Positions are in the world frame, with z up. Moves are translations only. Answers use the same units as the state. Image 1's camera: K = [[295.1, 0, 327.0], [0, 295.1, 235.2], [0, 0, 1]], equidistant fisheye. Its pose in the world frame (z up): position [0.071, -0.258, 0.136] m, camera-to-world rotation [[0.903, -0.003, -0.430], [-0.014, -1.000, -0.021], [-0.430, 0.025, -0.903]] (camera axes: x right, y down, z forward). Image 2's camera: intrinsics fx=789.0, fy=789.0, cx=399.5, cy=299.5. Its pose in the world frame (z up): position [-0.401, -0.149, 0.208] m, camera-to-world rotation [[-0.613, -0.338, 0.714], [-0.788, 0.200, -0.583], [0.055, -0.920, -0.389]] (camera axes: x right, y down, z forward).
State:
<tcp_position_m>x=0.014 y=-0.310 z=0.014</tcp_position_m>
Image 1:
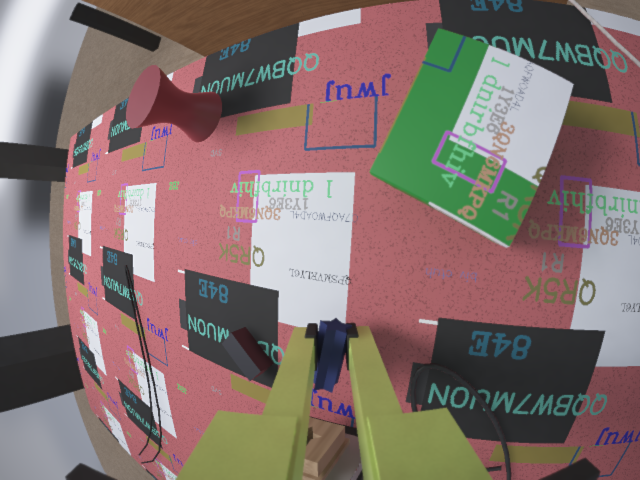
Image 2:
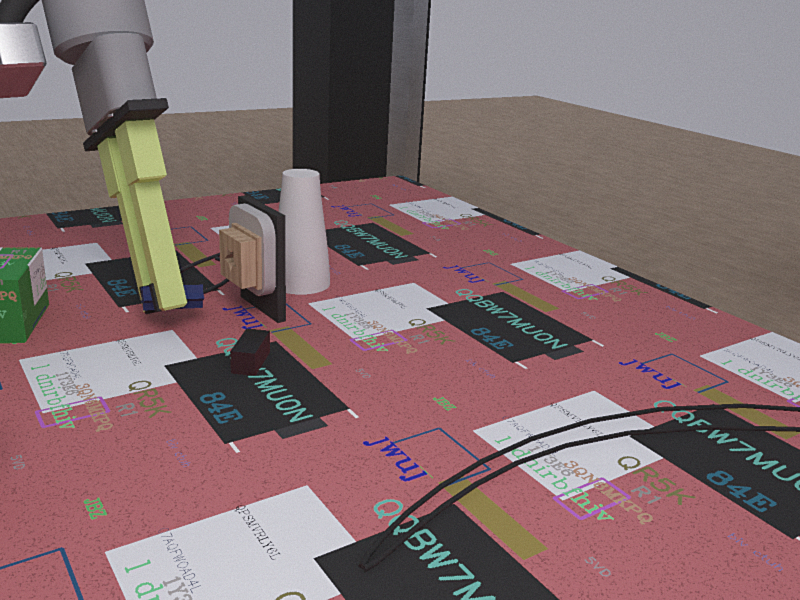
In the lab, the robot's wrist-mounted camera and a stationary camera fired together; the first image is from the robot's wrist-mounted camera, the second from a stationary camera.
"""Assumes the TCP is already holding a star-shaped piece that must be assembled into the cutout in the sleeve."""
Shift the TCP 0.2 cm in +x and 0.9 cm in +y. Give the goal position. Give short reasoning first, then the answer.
Now at x=0.014 y=-0.310 z=0.014
Move by x=0.002 y=0.009 z=0.000
x: 0.014 + 0.002 = 0.016
y: -0.310 + 0.009 = -0.301
z: 0.014 + 0.000 = 0.014
So: x=0.016 y=-0.301 z=0.014
